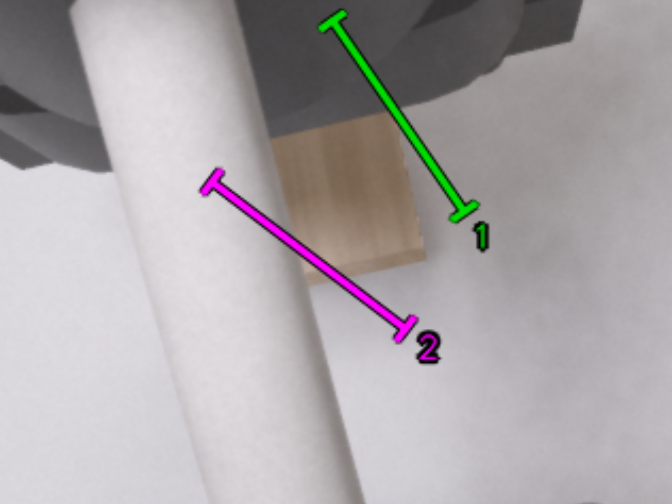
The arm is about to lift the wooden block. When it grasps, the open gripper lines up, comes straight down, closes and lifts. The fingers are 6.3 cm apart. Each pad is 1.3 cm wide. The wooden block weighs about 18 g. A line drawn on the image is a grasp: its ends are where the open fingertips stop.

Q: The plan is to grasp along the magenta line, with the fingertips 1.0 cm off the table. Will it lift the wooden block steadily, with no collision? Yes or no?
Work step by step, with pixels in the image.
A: Open fingertips: [211, 181] and [405, 328]
Way in: clear.
The fingers overlap it by 1.1 cm from their tips.
They meet a corner or a slope.
That's too steep for friction to hold.
Answer: No
